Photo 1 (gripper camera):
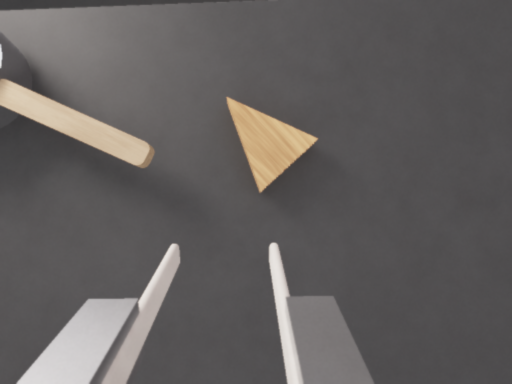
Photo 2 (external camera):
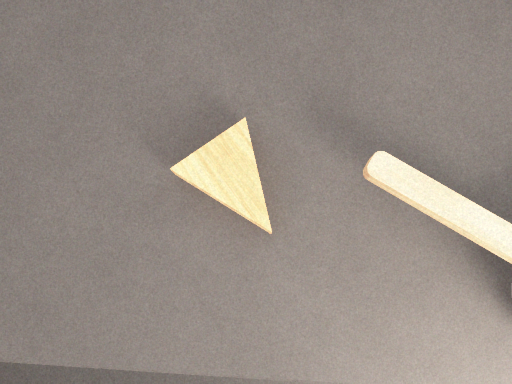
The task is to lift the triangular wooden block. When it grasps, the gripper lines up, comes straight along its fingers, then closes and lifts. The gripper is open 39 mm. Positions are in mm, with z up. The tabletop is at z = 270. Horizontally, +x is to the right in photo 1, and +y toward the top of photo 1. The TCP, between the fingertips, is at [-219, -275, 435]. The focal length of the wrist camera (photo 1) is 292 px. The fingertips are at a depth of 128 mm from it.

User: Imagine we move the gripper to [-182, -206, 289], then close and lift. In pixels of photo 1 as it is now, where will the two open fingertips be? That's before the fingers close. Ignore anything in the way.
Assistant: [255, 161] and [295, 161]

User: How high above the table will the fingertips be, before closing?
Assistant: 19 mm

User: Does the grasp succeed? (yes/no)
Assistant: no

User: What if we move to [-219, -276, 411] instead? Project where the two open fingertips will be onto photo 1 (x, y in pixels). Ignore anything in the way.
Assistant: [190, 249] and [266, 249]

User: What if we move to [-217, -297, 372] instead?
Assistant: [204, 275] and [264, 275]

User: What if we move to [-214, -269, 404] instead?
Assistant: [201, 234] and [273, 233]

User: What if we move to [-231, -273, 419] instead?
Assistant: [161, 244] and [241, 243]

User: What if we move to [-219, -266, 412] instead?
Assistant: [190, 230] and [266, 229]

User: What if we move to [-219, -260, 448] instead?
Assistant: [173, 219] and [271, 219]

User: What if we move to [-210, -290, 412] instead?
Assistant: [206, 278] and [282, 277]

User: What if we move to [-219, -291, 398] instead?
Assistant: [194, 273] and [264, 272]
